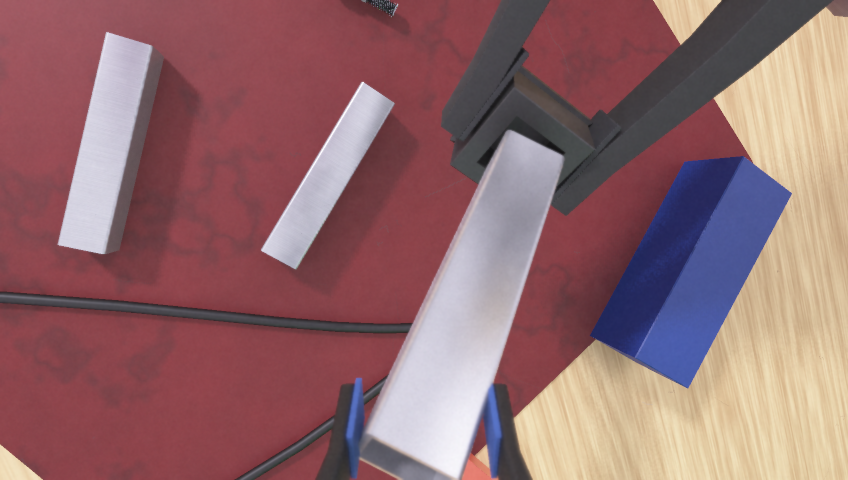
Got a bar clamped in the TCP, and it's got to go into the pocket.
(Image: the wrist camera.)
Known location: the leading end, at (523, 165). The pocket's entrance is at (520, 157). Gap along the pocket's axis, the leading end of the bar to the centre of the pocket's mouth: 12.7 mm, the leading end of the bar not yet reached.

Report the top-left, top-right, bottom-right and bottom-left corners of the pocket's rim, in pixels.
(516, 115), (565, 152), (523, 195), (476, 162)

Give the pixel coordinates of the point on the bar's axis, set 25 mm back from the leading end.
(502, 217)

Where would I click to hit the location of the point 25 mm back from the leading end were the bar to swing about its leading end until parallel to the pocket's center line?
(525, 205)

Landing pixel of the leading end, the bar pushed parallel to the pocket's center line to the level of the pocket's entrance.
(522, 148)

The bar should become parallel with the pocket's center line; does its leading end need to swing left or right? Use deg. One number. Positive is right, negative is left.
-15

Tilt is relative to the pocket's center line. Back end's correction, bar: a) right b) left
a

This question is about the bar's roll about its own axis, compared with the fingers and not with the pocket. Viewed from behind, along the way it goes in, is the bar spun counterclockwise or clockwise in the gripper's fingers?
clockwise

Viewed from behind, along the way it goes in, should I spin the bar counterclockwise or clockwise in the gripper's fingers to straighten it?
counterclockwise

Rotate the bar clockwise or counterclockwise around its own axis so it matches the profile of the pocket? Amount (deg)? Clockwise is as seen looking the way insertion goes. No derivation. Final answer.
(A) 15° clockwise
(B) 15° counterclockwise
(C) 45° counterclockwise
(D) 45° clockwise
A

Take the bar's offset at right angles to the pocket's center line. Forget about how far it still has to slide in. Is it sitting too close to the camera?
Yes

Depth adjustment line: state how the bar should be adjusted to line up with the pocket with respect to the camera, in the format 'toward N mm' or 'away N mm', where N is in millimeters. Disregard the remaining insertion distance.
away 3.5 mm

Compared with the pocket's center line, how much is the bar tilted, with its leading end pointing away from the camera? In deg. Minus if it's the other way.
-11

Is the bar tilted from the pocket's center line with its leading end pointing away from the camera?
No
